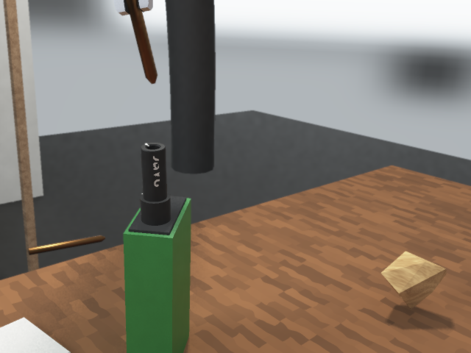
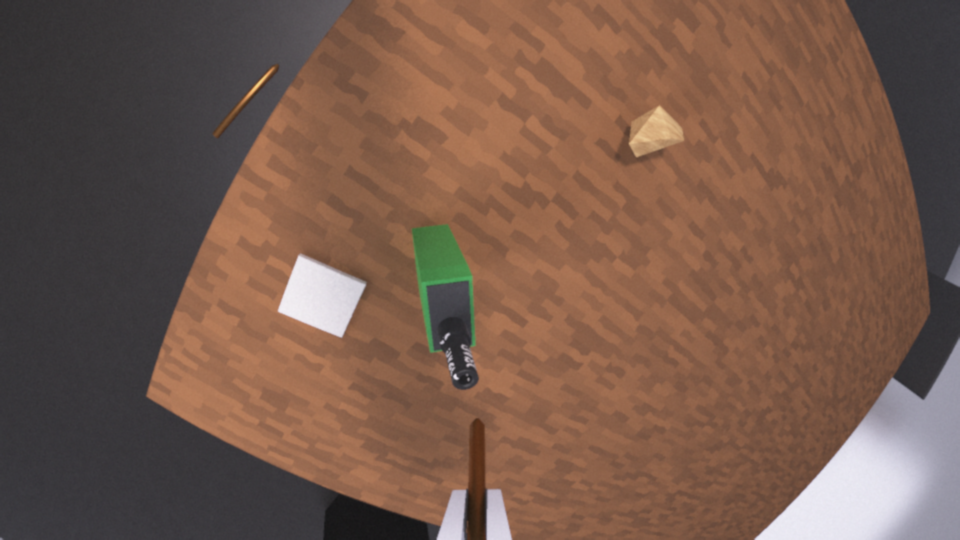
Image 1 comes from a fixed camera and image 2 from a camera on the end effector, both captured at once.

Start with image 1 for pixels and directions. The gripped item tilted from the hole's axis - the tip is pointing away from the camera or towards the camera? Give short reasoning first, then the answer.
If it were straight, the gripped item would be seen about 76° from end-on
It's seen about 79° from end-on
Its rear end leans 79 - 76 = 3° away from the camera, so its tip points towards the camera
=> towards

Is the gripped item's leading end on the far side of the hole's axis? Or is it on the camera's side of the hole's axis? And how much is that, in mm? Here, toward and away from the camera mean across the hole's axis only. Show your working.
Image 1: tip at (153, 83), hole at (153, 146)
Image 2: tip at (477, 419), hole at (465, 380)
Let g be the gap along the axis, d the offset away from image 1's camera, and s the offset to the right in image 1
s ≈ 1.7 mm
In image 1 it looks 36.2 mm out along the axis: 0.93 g + 0.36 d = 36.2
In image 2 it looks 19.1 mm out along the axis: 0.69 g - 0.71 d - 0.11 s = 19.1
Solving: g = 35.9 mm, d = 7.7 mm
=> far side, 7.7 mm

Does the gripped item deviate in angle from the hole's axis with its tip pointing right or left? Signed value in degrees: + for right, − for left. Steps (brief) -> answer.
Tip at (153, 83)
30 mm back along its center line: (140, 30)
If it were straight, that would be at (151, 29)
The difference has a component of 11.1 px left
At about 1.85 px/mm, that's 11.1 / 1.85 = 6.0 mm
Its rear end leans asin(6.0 / 30) = 12° that way, so its tip points right
=> 12

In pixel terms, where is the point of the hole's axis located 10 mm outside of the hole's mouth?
(152, 130)

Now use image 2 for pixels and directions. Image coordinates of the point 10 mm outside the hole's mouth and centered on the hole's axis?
(469, 393)

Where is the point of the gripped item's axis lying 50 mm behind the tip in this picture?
(476, 514)

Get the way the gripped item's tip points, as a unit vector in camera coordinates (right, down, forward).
[0.00, -0.49, 0.87]

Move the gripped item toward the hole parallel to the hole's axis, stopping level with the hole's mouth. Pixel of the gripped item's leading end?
(463, 369)

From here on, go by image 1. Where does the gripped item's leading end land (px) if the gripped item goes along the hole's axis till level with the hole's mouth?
(155, 142)
